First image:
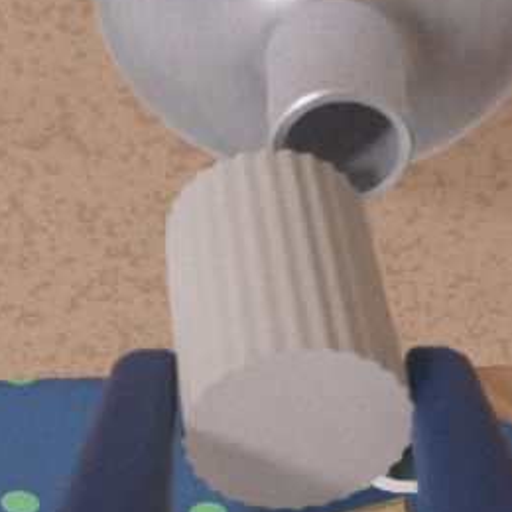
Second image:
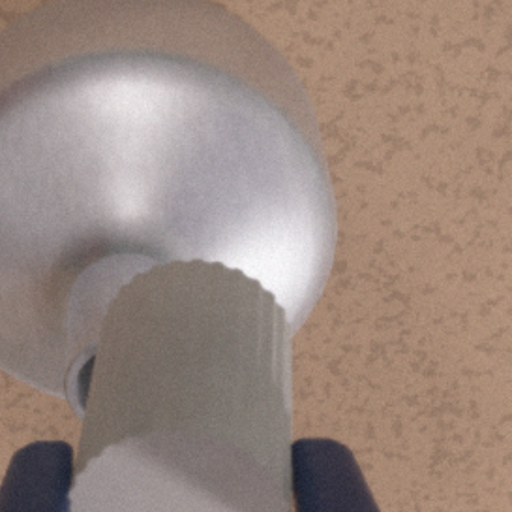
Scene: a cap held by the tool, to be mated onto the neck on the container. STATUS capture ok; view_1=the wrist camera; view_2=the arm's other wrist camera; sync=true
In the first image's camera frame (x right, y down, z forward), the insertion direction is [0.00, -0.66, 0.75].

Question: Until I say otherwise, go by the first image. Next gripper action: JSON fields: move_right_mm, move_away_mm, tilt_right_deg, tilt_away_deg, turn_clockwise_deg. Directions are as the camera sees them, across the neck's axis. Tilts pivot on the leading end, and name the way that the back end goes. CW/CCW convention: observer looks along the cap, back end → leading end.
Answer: {"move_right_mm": 8.5, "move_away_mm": -8.3, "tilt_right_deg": -5, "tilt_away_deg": 0, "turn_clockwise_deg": 0}
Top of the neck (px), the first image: (341, 150)
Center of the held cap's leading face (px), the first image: (265, 230)
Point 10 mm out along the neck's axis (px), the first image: (346, 209)
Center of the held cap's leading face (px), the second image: (196, 339)
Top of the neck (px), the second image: (127, 388)
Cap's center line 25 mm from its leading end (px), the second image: (181, 485)
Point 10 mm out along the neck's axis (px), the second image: (126, 442)
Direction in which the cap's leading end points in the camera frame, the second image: [0.09, -0.60, 0.79]
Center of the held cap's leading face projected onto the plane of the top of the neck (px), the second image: (195, 327)
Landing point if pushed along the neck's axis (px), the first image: (265, 216)
